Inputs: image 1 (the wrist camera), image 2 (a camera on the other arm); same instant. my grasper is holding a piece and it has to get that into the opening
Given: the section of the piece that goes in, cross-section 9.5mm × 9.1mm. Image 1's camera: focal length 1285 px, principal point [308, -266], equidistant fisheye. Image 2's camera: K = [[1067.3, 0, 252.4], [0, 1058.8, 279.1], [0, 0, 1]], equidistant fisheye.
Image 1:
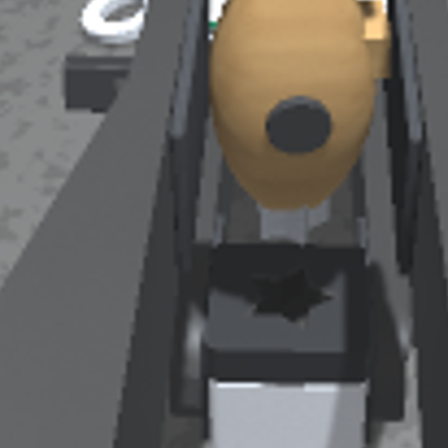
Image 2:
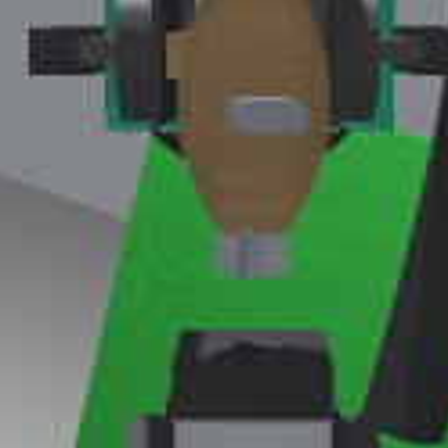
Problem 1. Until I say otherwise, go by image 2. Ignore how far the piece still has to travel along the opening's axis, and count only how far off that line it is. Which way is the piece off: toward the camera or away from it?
Toward the camera, 2.3 mm.
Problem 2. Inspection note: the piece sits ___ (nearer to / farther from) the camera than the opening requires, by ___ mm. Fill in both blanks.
Nearer to, 2.3 mm
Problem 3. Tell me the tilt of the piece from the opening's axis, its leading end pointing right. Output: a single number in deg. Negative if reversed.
0.0
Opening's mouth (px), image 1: [288, 295]
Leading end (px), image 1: [289, 223]
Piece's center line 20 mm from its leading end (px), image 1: [291, 103]
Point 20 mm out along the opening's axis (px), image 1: [290, 186]
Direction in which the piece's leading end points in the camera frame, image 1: [-0.02, 0.93, 0.36]
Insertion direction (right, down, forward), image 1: [-0.02, 0.93, 0.36]
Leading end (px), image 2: [253, 272]
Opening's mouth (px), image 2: [252, 349]
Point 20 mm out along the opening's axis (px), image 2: [252, 206]
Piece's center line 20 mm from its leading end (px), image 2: [253, 122]
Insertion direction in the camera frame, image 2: [0.00, 0.98, 0.22]
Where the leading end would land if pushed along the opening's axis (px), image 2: [253, 354]
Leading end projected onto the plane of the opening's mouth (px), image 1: [288, 283]
